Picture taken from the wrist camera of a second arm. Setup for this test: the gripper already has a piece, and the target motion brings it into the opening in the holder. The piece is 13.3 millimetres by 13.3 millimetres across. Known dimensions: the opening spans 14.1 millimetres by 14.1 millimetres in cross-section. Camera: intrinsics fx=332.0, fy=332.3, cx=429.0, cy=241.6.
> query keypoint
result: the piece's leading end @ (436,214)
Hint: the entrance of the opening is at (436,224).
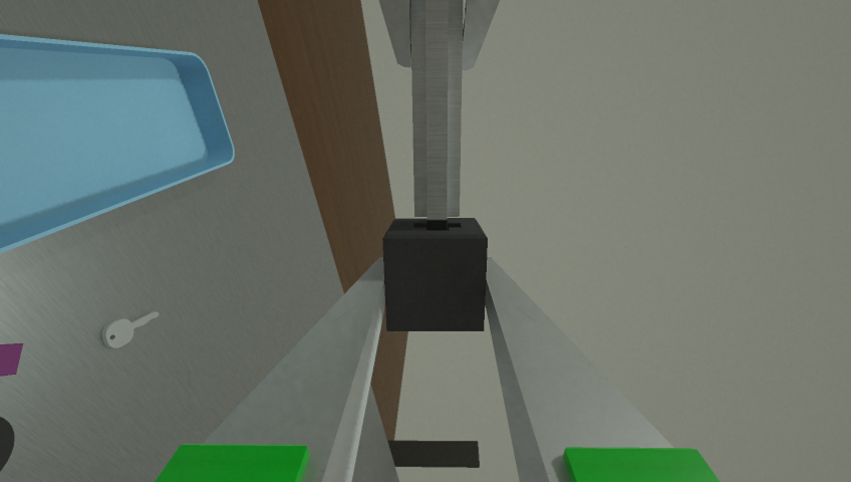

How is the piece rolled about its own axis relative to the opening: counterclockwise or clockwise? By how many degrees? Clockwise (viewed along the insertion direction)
0°
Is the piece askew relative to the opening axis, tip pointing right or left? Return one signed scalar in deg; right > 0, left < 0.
0
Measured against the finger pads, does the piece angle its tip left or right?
Right
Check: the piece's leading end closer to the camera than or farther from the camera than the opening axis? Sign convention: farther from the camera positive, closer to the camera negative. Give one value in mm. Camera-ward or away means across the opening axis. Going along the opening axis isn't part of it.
0.0
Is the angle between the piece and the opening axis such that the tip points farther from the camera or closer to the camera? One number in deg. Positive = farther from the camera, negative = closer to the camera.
0
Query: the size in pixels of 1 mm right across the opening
3.3
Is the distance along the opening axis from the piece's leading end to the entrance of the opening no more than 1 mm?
No
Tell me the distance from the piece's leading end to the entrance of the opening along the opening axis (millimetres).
3.0 mm
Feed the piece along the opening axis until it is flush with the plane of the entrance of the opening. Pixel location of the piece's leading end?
(436,224)
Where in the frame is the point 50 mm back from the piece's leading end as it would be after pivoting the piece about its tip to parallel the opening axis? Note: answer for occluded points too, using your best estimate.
(436,28)
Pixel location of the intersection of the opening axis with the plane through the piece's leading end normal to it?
(436,214)
